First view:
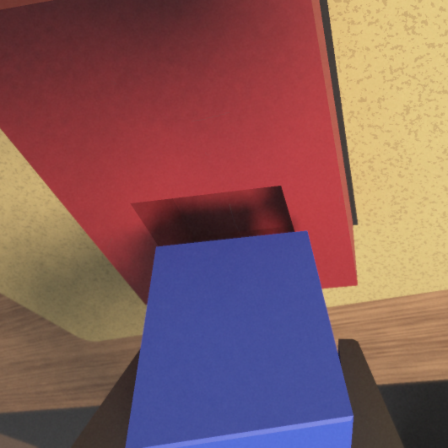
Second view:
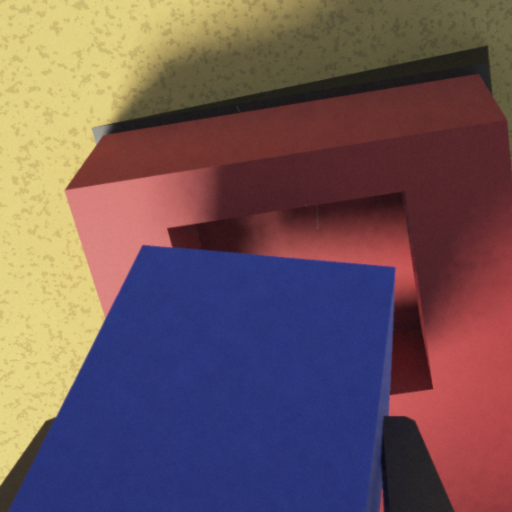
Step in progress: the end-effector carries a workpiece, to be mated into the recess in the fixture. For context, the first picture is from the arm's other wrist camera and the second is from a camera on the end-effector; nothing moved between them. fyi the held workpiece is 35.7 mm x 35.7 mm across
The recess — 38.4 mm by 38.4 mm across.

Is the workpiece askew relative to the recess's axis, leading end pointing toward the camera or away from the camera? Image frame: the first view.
Away
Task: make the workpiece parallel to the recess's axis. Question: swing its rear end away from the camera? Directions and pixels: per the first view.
Yes
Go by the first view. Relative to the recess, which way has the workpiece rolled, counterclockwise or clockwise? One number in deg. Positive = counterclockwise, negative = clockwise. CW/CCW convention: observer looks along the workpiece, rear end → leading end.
-9.7
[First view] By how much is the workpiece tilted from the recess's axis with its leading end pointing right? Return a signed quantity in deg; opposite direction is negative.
-6.2
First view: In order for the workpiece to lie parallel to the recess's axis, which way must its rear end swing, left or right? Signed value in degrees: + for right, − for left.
-6.2
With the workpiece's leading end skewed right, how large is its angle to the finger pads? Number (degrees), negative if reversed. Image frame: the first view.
-8.6
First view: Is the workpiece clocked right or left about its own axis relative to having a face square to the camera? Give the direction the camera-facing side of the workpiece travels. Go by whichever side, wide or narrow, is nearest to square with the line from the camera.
Left
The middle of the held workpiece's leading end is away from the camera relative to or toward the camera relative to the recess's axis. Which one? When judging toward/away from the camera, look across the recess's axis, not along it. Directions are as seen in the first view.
Away
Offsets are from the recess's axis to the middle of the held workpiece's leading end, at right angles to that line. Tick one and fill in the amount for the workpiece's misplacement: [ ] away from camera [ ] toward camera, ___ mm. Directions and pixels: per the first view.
Away from camera, 2.2 mm
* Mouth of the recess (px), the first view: [226, 241]
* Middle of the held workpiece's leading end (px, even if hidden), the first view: [240, 290]
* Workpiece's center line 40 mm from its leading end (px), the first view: [248, 438]
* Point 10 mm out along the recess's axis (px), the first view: [222, 272]
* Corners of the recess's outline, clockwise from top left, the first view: [130, 203], [281, 185], [307, 273], [184, 285]
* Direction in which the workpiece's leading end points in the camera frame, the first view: [-0.15, -0.58, 0.80]
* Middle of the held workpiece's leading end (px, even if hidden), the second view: [273, 343]
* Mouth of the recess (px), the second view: [306, 312]
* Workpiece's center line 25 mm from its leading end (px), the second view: [235, 486]
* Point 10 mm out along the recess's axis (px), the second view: [304, 346]
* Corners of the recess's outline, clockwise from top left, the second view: [166, 228], [404, 191], [433, 389], [218, 419]
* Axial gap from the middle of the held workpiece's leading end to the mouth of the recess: 13.6 mm
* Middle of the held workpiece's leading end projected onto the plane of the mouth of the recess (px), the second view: [278, 296]
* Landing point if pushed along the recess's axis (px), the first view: [244, 248]
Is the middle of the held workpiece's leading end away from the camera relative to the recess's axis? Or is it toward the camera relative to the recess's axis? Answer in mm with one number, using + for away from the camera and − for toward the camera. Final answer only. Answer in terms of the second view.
-2.7
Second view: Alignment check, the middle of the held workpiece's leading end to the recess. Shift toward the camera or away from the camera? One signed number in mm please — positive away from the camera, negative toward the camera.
2.7
